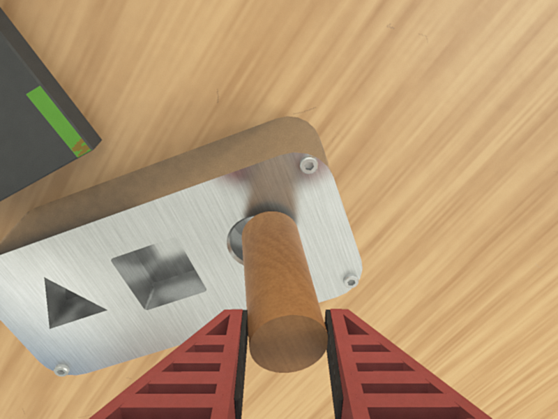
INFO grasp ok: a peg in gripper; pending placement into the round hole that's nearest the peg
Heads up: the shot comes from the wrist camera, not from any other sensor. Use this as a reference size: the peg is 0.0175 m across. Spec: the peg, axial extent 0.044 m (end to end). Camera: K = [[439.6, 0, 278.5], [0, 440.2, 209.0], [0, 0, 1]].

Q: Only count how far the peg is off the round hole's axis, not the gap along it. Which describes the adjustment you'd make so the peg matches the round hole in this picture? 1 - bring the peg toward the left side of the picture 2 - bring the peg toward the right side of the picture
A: 1
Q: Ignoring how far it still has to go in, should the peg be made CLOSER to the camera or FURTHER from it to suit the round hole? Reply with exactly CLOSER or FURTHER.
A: FURTHER
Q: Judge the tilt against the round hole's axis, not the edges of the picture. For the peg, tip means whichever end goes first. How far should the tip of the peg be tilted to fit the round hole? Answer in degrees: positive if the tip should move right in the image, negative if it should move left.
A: +4°
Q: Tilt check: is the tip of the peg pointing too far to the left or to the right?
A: left
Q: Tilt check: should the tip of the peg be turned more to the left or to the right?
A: right
